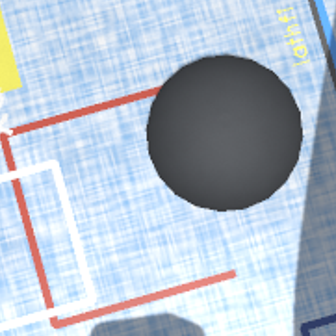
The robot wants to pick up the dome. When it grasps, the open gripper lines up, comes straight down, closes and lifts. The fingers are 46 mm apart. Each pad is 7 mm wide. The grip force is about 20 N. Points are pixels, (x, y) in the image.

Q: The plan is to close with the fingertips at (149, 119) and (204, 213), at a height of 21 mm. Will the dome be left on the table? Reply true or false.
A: true
